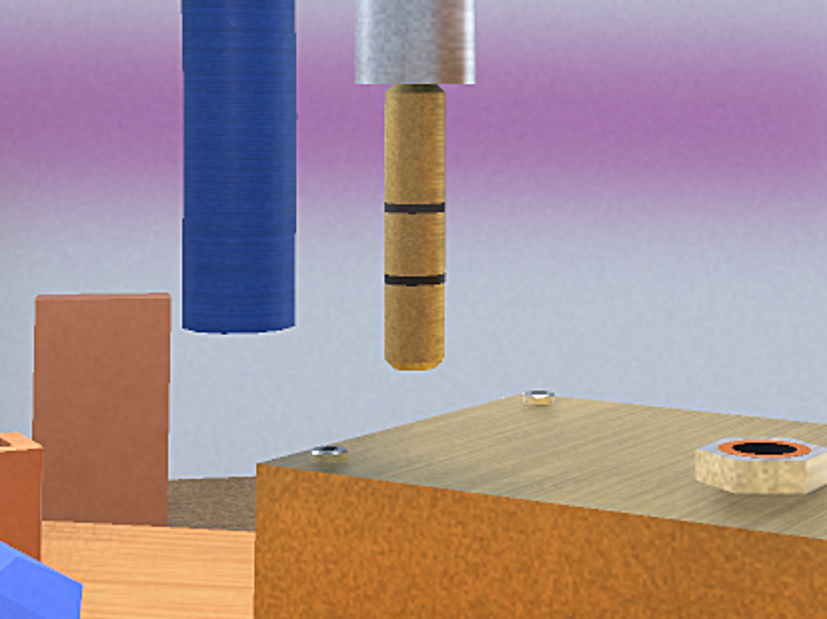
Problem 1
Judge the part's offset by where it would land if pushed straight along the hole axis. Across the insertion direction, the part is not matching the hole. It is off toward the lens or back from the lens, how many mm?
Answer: Back from the lens, 2.4 mm.
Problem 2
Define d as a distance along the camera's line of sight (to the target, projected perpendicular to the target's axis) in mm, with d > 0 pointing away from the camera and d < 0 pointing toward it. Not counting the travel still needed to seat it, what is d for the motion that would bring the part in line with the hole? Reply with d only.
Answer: -2.4
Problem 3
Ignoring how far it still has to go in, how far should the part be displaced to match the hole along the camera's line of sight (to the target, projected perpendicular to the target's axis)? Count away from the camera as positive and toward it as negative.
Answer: -2.4 mm
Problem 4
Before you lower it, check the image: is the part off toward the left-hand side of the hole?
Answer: Yes
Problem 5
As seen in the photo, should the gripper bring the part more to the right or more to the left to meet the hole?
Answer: It should bring it more to the right.
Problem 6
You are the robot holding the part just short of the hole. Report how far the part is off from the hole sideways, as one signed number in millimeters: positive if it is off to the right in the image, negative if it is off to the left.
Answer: -36.9 mm
